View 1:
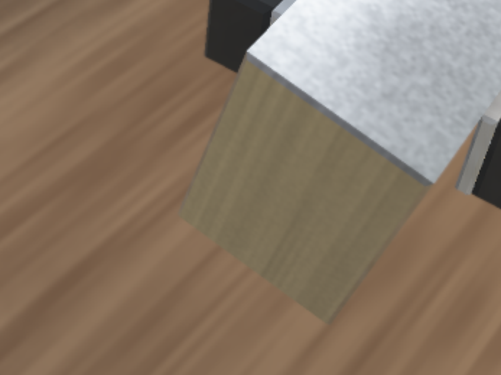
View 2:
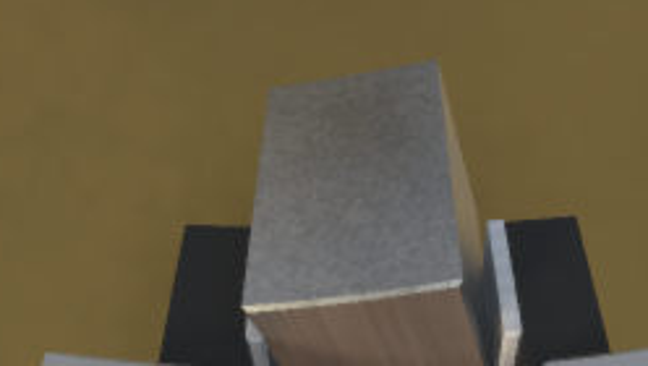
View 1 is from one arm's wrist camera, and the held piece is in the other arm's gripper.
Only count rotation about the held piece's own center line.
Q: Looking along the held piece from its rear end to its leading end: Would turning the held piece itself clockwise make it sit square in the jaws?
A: Yes
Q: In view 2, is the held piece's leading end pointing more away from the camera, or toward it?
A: Away
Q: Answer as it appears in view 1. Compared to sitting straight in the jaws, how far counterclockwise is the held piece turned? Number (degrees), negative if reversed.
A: -12
